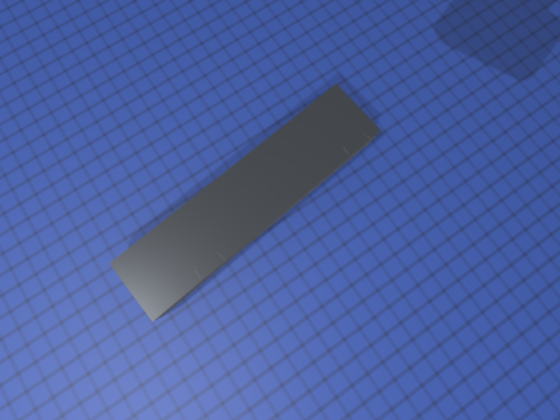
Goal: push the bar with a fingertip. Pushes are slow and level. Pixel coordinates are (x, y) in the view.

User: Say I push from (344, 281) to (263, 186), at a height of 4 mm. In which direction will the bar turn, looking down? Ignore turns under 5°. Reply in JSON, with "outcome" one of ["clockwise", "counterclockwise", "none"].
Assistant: {"outcome": "counterclockwise"}
